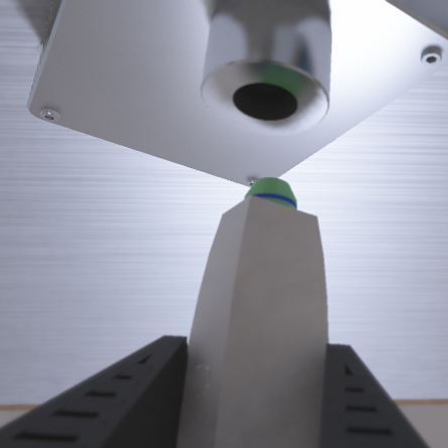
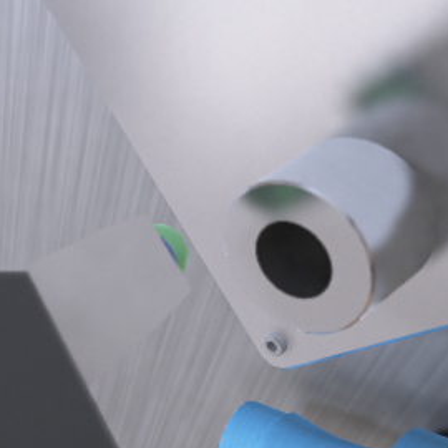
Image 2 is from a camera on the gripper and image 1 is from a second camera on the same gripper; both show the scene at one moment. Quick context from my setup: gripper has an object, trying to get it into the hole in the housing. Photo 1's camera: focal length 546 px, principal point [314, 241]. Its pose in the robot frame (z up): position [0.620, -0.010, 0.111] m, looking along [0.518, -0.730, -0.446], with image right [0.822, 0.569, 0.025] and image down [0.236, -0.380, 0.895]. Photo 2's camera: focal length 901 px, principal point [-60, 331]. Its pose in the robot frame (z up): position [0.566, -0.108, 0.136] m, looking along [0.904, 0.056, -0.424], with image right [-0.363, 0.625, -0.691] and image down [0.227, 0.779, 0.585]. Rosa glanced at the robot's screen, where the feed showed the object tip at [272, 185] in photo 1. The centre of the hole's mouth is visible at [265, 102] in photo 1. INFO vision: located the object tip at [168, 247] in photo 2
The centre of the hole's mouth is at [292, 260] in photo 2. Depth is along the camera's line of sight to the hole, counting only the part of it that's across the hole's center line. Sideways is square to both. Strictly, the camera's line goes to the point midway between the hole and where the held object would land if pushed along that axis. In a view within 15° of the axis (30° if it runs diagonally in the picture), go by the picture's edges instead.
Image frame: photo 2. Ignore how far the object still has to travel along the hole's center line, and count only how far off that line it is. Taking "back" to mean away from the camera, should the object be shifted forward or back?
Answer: forward
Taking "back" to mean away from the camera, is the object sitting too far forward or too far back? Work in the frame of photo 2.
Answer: too far back
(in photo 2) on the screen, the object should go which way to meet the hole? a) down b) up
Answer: a
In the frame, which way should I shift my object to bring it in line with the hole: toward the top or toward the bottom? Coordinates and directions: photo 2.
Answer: bottom
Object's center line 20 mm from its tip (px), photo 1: [263, 281]
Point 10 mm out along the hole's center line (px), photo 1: [260, 150]
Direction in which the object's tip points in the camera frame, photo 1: [0.05, -0.94, 0.34]
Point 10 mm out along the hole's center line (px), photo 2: [247, 293]
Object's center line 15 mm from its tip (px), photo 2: [94, 295]
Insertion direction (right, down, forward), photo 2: [0.77, -0.47, 0.43]
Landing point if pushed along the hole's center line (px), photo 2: [214, 217]
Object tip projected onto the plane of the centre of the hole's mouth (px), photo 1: [276, 140]
